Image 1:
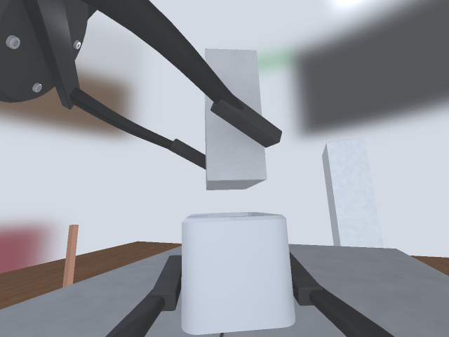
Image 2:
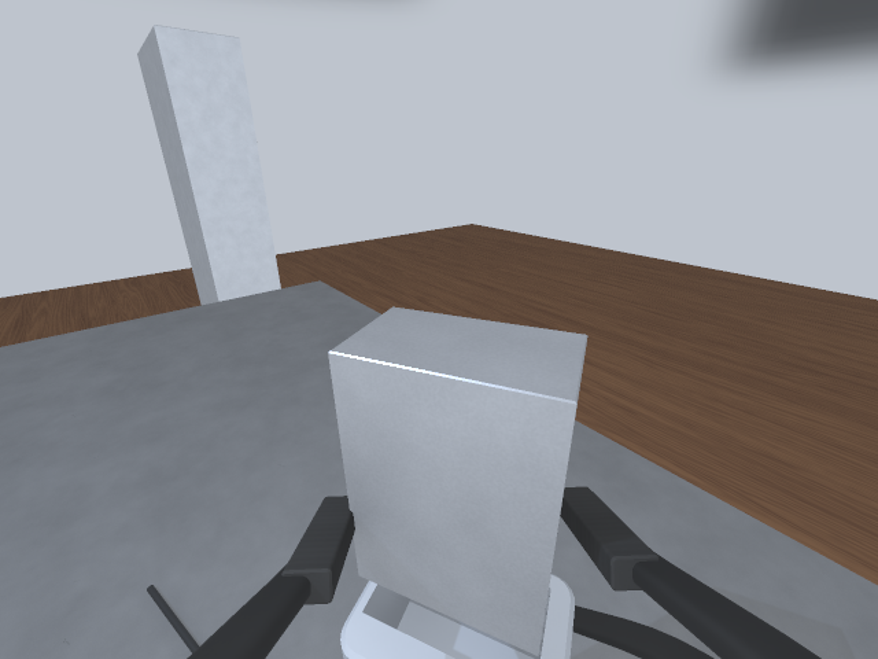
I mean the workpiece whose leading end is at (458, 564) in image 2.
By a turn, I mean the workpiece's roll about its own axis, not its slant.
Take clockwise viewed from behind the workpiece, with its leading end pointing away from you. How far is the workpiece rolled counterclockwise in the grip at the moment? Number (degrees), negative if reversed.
-25
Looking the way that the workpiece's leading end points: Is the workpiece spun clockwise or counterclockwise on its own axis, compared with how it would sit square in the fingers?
Clockwise
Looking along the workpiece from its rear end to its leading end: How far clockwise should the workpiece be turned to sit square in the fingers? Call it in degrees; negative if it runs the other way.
-25
